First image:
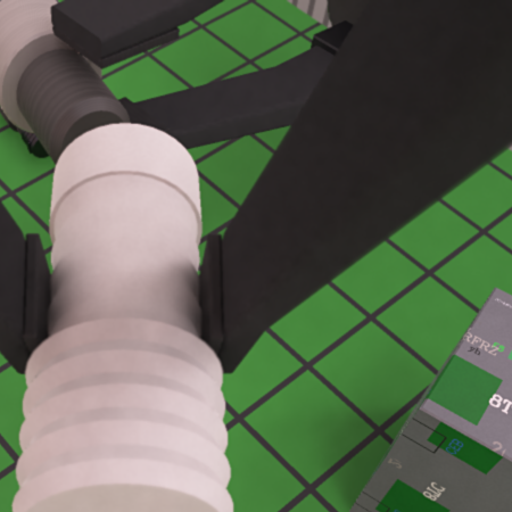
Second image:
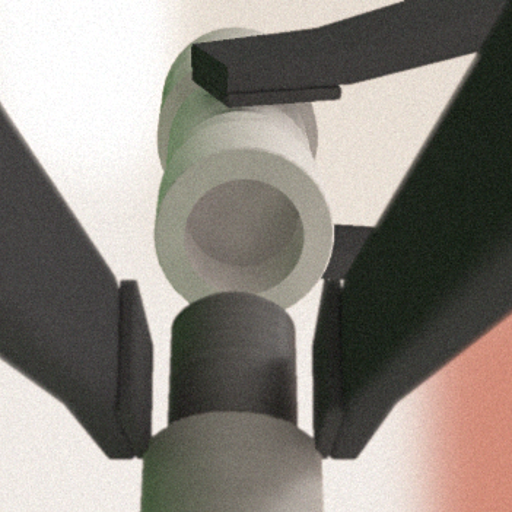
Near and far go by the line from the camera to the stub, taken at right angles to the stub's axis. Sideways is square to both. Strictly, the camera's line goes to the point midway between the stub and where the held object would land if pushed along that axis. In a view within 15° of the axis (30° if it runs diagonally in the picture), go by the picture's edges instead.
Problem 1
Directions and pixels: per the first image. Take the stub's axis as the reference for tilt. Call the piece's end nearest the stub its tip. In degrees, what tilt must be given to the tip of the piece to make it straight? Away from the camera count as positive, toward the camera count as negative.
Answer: -12.4°

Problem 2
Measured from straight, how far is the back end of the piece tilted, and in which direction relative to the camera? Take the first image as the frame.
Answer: 12.4°, toward the camera

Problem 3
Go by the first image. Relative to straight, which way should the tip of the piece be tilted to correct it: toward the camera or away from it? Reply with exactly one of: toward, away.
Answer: toward

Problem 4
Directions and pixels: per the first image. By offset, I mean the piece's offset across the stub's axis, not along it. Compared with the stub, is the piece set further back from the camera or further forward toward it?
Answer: Further forward

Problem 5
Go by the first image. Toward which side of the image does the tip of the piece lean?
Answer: Right

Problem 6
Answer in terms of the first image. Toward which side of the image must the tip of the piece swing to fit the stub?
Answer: Left

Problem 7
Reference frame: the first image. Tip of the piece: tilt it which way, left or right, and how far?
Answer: 23.0° to the left
